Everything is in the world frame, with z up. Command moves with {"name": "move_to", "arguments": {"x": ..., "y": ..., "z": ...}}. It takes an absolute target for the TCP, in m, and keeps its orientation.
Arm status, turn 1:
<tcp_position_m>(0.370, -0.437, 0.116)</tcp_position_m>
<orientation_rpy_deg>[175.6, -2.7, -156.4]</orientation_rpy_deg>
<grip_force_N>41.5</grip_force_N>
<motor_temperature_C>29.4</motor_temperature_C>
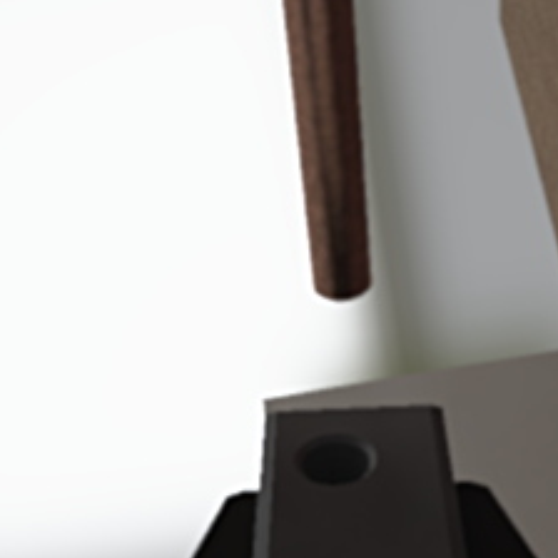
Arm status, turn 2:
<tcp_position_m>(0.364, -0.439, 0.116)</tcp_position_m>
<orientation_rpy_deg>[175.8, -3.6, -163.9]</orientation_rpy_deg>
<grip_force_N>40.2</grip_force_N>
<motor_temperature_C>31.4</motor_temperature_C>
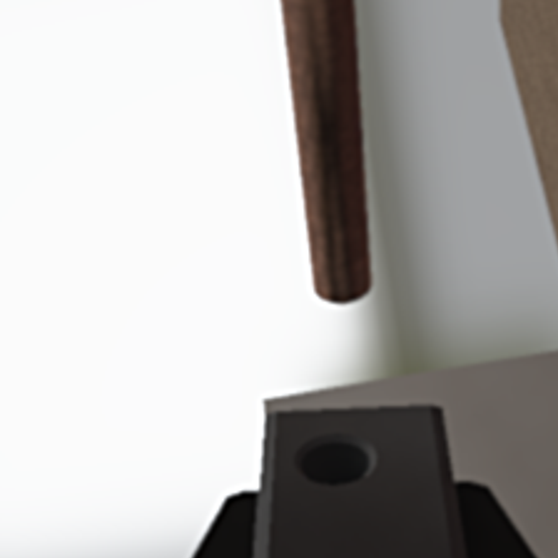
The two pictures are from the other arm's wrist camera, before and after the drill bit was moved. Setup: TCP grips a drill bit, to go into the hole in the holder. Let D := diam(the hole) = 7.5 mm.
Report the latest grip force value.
40.2 N

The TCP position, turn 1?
(0.370, -0.437, 0.116)

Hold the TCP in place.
{"name": "move_to", "arguments": {"x": 0.364, "y": -0.439, "z": 0.116}}
